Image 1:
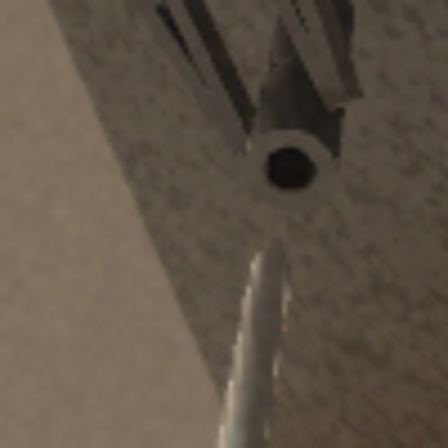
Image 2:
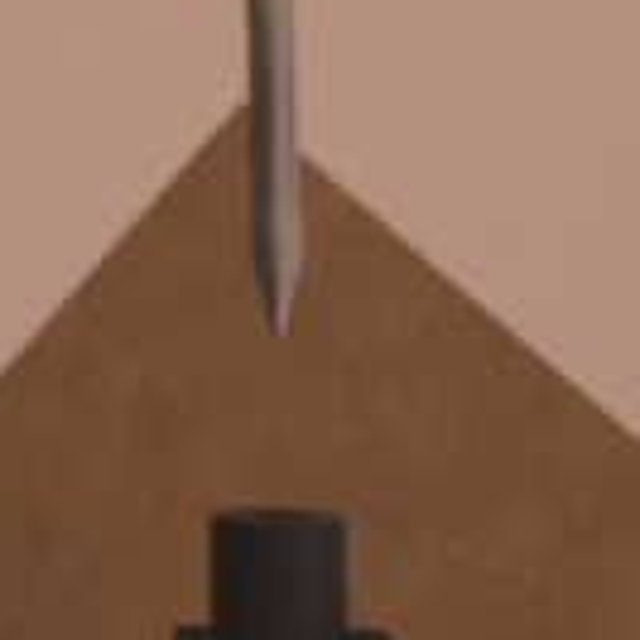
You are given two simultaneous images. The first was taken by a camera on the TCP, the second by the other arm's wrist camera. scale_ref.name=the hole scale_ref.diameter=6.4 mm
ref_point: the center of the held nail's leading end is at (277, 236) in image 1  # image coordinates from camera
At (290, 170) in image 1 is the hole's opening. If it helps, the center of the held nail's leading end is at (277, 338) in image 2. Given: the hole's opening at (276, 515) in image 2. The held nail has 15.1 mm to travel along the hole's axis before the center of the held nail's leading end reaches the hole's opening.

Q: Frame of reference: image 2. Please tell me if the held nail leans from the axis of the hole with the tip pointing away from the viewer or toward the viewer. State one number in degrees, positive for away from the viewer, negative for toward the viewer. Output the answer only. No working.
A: 0.0
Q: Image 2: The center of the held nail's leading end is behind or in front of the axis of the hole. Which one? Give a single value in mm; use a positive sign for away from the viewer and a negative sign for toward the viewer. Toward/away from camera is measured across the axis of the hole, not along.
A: 0
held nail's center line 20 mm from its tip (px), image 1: (259, 338)
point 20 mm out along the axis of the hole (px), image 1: (275, 257)
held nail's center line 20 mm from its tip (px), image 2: (272, 120)
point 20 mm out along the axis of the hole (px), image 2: (272, 283)
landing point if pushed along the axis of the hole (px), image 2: (280, 515)
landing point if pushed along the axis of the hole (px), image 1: (288, 172)
